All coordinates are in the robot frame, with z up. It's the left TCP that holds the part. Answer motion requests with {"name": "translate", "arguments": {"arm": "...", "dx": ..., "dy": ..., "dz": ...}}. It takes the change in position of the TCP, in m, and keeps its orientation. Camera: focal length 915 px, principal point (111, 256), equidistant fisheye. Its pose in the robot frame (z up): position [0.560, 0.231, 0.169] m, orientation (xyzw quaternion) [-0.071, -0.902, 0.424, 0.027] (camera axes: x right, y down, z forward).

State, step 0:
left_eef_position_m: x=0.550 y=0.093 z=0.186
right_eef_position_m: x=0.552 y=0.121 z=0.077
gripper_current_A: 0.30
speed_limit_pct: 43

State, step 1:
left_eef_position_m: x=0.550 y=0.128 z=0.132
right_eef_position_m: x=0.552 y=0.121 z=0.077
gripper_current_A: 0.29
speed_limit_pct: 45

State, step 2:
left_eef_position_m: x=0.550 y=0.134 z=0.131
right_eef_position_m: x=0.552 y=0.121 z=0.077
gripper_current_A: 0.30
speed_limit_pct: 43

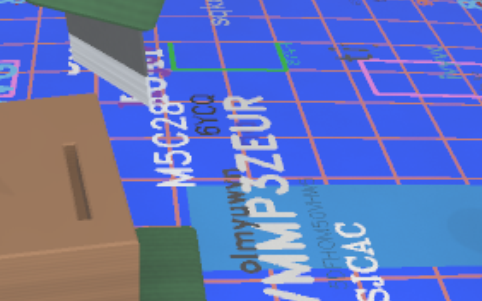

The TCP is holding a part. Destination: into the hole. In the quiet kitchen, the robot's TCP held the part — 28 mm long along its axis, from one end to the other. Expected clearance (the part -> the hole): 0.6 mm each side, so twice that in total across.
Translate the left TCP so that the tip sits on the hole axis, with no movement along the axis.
{"name": "translate", "arguments": {"arm": "left", "dx": 0.004, "dy": -0.006, "dz": 0.000}}
